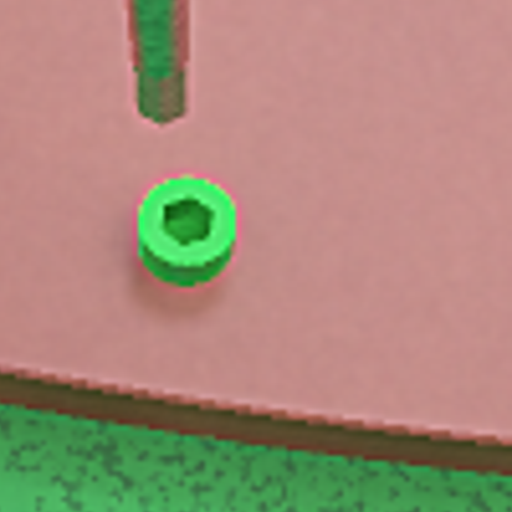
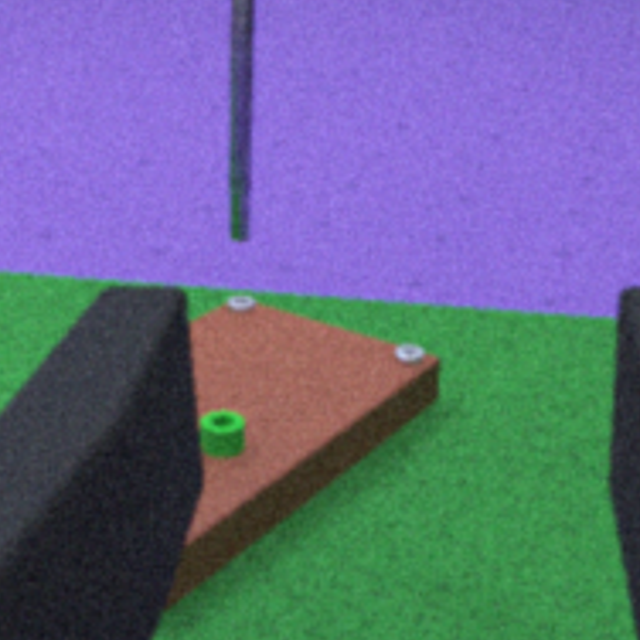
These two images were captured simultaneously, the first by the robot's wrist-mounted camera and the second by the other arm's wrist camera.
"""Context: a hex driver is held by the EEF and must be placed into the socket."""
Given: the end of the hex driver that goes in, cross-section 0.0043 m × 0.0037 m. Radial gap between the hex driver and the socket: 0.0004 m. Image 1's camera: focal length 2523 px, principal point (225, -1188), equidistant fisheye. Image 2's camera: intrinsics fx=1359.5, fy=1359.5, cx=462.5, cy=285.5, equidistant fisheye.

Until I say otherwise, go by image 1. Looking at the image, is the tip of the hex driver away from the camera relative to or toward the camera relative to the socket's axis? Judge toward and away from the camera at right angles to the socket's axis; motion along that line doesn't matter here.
toward
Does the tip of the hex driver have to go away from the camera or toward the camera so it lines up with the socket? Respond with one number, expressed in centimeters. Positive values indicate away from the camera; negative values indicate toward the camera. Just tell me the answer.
0.59
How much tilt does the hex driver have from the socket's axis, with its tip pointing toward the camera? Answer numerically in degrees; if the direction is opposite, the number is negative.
-1.4
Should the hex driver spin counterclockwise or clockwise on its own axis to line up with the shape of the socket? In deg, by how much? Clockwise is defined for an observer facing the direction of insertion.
Unclear from this view: somewhere between 23.0 deg clockwise and 6.0 deg counterclockwise. I'd look again from closer, or from another side.
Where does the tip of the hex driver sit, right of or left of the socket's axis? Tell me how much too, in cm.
left, 0.28 cm
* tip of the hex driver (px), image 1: (162, 102)
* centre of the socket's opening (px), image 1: (187, 220)
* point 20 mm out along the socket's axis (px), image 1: (195, 140)
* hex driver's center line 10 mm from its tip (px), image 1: (160, 52)
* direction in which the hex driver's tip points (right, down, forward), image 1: [0.00, 0.78, 0.62]
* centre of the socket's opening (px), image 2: (222, 421)
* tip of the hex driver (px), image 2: (240, 239)
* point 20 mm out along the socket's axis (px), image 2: (221, 331)
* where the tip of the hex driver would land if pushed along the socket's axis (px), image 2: (240, 434)
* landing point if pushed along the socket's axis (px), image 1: (151, 277)
